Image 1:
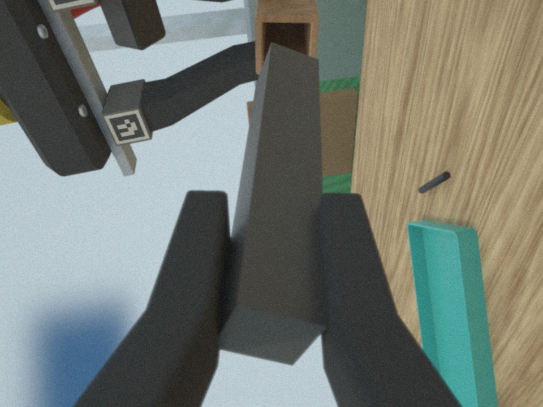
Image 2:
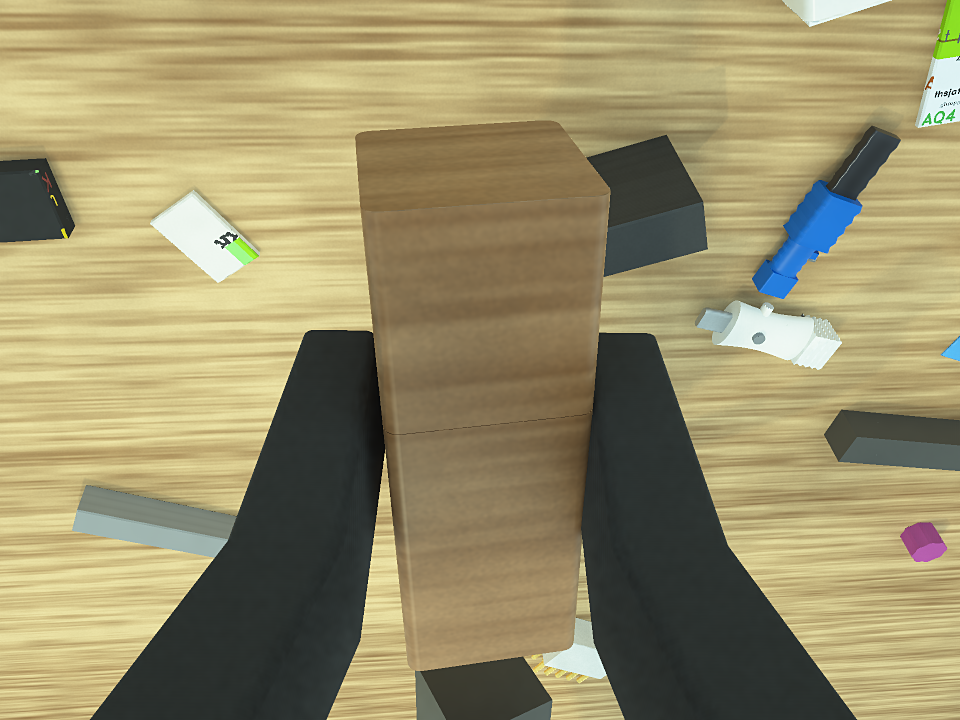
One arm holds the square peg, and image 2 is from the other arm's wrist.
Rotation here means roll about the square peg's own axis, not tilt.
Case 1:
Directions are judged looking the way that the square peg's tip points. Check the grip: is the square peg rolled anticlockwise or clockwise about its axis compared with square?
clockwise

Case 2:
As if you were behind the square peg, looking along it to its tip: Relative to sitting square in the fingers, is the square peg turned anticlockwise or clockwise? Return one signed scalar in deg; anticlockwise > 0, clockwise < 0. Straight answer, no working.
-19

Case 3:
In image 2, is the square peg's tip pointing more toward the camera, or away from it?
toward

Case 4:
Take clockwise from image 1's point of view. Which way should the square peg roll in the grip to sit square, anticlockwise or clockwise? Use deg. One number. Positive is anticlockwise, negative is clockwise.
19

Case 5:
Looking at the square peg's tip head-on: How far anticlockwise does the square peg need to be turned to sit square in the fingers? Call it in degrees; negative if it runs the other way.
-19
